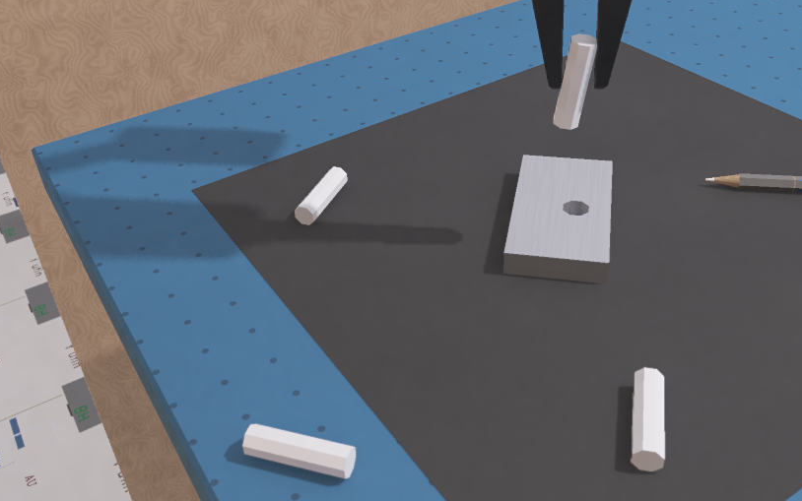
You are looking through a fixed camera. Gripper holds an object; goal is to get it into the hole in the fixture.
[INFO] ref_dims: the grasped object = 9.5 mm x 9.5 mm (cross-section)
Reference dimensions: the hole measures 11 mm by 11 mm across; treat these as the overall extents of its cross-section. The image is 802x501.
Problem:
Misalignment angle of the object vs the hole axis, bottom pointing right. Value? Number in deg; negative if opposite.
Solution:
-7.6
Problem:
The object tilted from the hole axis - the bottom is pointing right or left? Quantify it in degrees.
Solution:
Left, 7.6°
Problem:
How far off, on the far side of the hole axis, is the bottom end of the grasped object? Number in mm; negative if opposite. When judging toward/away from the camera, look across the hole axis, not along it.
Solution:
-9
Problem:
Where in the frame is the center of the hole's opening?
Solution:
(575, 208)
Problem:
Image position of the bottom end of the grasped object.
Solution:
(565, 122)
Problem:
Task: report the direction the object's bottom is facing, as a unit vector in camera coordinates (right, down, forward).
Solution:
[-0.07, 0.79, 0.61]
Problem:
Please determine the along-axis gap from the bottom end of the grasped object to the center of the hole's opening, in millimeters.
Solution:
47 mm
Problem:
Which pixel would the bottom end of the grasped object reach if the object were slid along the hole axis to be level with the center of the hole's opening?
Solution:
(558, 219)
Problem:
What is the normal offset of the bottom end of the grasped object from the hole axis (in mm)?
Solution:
12 mm
